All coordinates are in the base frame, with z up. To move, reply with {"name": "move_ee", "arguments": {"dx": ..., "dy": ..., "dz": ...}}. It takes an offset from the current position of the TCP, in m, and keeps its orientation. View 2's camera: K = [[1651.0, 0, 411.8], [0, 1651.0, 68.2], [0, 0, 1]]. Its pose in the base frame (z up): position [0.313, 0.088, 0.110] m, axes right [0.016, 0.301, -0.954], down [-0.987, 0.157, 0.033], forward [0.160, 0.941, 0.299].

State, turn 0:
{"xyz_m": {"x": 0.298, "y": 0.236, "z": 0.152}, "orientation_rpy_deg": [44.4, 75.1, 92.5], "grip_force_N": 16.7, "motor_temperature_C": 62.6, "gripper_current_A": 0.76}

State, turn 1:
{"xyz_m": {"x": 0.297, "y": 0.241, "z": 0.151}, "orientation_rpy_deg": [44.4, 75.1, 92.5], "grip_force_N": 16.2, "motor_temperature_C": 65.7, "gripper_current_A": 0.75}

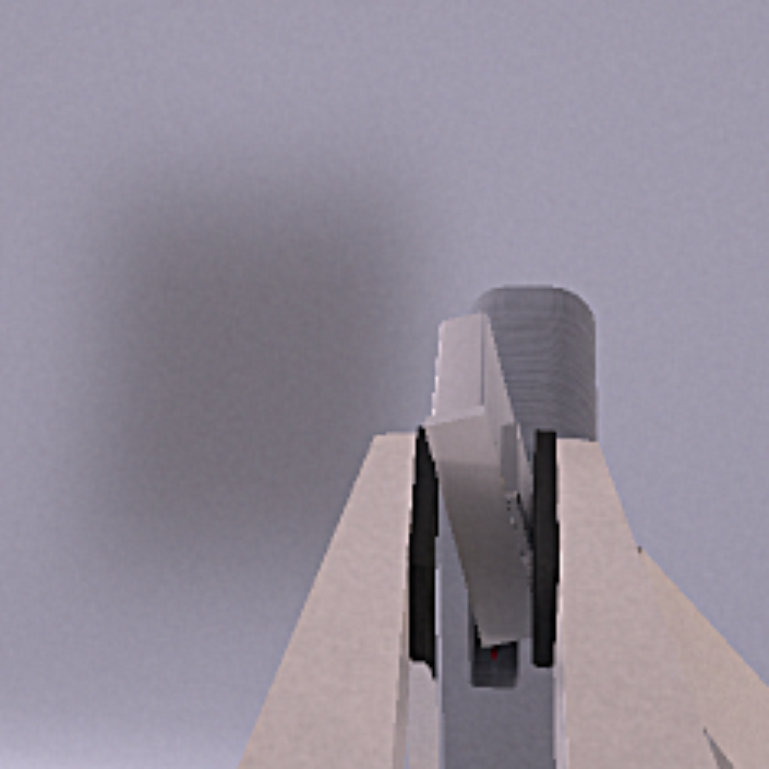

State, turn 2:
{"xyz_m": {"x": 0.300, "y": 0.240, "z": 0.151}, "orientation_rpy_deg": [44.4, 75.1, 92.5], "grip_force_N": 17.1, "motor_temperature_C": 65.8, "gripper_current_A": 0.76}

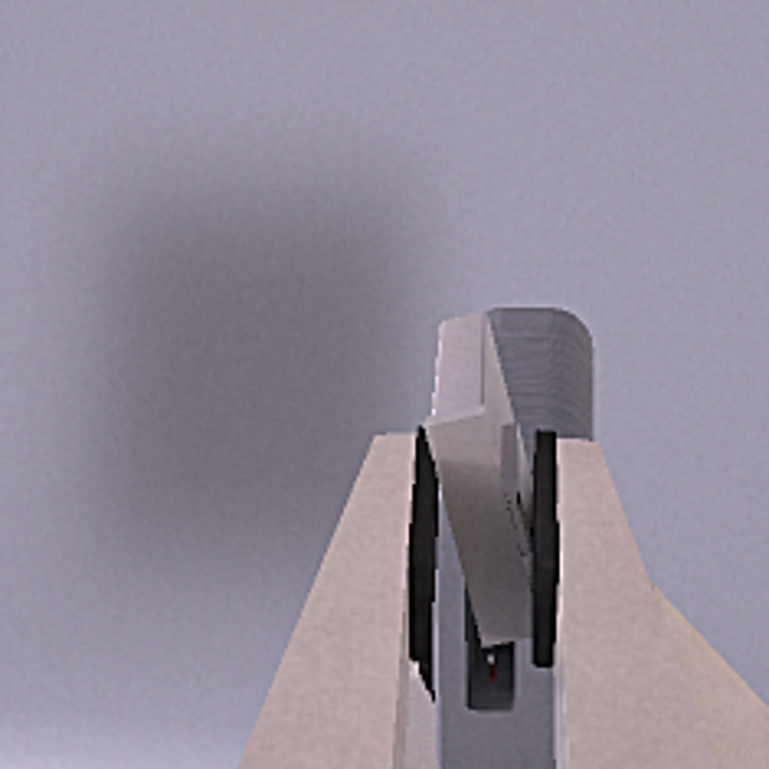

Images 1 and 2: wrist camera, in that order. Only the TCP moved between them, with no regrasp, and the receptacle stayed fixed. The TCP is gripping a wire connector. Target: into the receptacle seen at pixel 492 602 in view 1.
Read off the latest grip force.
17.1 N

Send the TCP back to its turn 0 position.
{"name": "move_ee", "arguments": {"dx": -0.002, "dy": -0.004, "dz": 0.001}}
